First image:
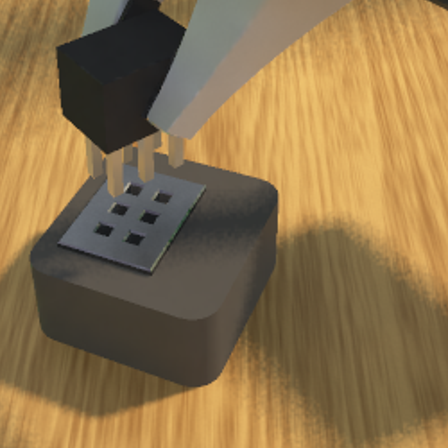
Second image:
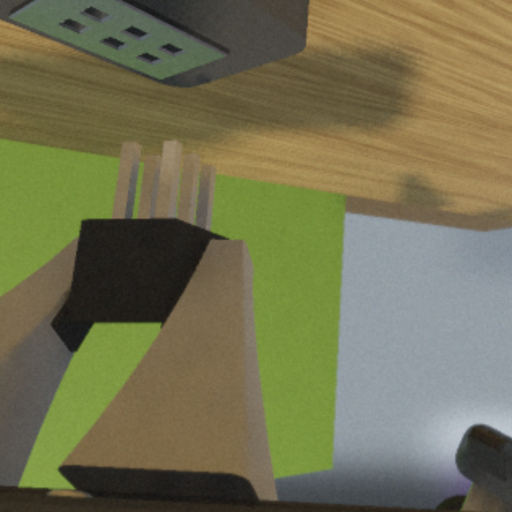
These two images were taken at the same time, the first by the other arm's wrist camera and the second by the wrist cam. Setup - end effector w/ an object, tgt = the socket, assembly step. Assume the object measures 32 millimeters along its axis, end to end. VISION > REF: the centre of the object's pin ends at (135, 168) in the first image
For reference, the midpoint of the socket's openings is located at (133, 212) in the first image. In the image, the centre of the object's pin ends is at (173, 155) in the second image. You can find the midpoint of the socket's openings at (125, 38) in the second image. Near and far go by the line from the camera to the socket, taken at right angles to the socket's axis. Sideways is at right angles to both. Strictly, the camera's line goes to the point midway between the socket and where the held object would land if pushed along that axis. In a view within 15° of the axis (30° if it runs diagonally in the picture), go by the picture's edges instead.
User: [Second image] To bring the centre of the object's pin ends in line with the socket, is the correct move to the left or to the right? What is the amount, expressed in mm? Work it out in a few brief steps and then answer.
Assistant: Tip at (173, 155), socket at (125, 38)
Gap along the axis ≈ 23.3 mm
Pushed straight in, it lands at (187, 50)
Its miss has a component of 63.3 px to the right
Scale that way ≈ 5.32 px/mm
Offset = 63.3 / 5.32 = 11.9 mm
So: Left, 11.9 mm
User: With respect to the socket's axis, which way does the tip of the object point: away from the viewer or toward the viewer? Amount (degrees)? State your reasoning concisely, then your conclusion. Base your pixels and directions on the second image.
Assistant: If it were straight, the object would be seen about 76° from end-on
It's seen about 74° from end-on
Its tail end leans 76 - 74 = 2° toward the viewer, so its tip points away from the viewer
So: Away, 2 degrees
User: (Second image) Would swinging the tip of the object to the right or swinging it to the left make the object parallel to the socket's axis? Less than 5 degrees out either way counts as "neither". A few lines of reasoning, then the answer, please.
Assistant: Tip at (173, 155)
30 mm back along its center line: (155, 309)
If it were straight, that would be at (152, 309)
The difference has a component of 2.6 px to the right
At about 5.8 px/mm, that's 2.6 / 5.8 = 0.4 mm
Its tail end leans asin(0.4 / 30) = 1° that way, so its tip points to the left
So: neither
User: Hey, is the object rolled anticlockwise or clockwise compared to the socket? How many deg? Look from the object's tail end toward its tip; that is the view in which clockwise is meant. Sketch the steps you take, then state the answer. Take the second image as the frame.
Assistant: Across its tip, its midline runs from (148, 156) to (198, 155)
Matched to the socket, that would run from (157, 159) to (189, 151)
So it's rolled about 29° clockwise
So: Clockwise, 29 degrees
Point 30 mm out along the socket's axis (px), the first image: (126, 112)
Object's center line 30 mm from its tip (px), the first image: (131, 53)
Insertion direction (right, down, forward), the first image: [0.05, 0.81, 0.58]
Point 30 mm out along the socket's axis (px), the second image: (101, 181)
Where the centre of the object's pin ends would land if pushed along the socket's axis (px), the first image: (140, 245)
